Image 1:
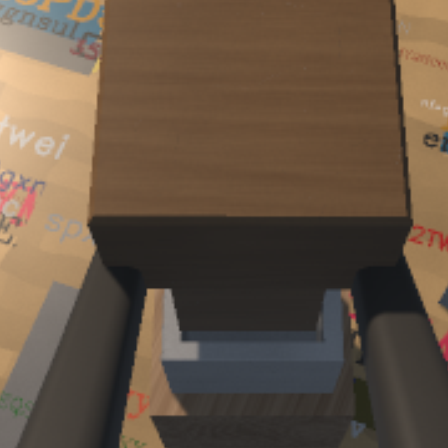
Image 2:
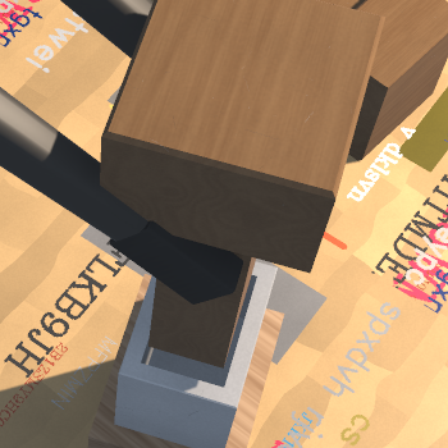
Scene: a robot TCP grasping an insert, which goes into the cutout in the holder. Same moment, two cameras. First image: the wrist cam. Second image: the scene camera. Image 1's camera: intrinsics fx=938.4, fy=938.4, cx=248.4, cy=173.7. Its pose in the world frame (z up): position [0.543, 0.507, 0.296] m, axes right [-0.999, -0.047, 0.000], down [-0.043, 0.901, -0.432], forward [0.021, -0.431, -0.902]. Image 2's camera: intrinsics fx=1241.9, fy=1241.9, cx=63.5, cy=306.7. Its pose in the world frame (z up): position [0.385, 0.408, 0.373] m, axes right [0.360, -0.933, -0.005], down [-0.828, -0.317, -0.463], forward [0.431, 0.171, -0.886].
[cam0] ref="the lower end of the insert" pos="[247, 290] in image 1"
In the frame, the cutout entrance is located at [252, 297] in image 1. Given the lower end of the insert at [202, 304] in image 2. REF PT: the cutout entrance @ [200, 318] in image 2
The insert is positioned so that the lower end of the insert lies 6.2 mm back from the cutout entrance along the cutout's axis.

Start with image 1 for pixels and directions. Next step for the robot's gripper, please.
Shift the insert 1 mm right. Then push it straight in.
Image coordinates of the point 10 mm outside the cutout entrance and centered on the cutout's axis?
[252, 284]
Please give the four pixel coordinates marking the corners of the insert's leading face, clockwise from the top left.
[182, 251], [313, 251], [315, 331], [179, 330]
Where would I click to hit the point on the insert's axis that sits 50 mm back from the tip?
[248, 213]
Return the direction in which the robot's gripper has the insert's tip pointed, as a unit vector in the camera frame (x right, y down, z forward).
[0.00, 0.43, 0.90]
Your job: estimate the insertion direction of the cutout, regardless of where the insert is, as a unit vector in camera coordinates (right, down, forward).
[0.00, 0.43, 0.90]
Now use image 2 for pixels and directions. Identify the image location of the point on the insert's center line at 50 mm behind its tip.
[221, 208]
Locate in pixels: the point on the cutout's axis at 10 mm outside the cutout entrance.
[203, 302]
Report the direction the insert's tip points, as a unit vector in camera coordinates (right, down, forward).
[0.01, 0.46, 0.89]
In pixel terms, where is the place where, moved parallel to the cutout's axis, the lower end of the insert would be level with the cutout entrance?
[200, 314]
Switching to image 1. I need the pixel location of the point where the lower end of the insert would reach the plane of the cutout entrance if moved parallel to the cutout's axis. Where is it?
[247, 298]
